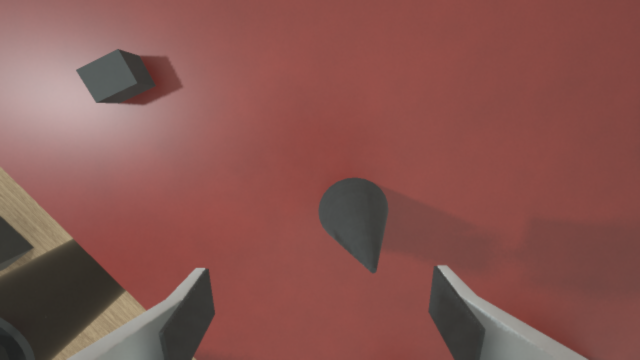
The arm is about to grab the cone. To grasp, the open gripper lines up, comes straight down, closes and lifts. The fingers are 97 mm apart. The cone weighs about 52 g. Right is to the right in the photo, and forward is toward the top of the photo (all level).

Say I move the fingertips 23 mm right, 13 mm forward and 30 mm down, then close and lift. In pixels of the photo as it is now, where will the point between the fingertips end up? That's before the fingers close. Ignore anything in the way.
[363, 232]

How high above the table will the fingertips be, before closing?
53 mm

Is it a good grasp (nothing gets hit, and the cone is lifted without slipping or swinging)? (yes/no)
yes

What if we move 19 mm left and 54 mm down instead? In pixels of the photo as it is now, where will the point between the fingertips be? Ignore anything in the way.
[291, 233]

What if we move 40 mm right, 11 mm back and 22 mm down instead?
[395, 279]
